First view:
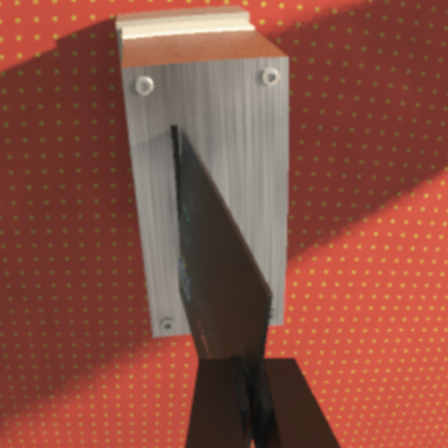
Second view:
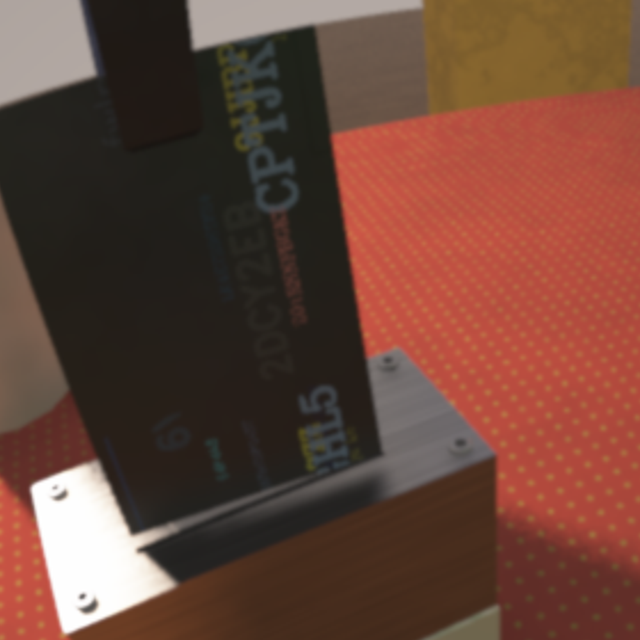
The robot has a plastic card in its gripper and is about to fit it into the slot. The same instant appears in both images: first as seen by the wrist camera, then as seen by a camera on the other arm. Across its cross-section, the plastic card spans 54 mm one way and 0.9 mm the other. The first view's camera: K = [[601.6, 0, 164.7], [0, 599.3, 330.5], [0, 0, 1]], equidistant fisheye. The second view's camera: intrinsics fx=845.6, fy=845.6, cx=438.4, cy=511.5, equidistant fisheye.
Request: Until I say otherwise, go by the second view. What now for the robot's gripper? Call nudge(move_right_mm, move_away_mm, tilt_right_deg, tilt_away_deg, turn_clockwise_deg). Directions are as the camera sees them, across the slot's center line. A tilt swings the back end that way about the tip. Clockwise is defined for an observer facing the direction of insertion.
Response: nudge(0.5, 0.1, 1, -5, -5)
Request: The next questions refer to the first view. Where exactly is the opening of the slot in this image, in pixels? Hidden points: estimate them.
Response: [180, 211]
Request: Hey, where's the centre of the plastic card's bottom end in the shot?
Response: [181, 213]
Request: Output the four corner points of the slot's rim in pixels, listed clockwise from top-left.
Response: [170, 126], [177, 125], [189, 285], [183, 285]
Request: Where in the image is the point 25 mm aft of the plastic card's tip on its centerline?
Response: [196, 253]
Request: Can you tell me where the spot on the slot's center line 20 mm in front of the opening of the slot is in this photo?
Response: [186, 242]
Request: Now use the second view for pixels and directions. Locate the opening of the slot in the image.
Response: [261, 500]
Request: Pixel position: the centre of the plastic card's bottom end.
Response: [257, 493]
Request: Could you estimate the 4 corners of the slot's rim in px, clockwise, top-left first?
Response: [135, 548], [379, 450], [384, 455], [138, 554]
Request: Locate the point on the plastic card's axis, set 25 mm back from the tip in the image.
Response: [227, 390]
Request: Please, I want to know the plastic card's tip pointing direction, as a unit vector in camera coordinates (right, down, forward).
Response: [0.09, 0.74, 0.66]
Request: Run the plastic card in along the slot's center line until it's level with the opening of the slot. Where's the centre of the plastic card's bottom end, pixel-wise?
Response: [259, 501]
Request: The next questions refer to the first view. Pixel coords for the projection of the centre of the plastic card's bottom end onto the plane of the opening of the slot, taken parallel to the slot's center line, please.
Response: [180, 209]
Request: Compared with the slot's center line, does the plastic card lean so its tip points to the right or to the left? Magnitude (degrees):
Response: 4.6° left
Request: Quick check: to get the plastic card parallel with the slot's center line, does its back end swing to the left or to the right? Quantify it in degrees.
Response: 4.6° left
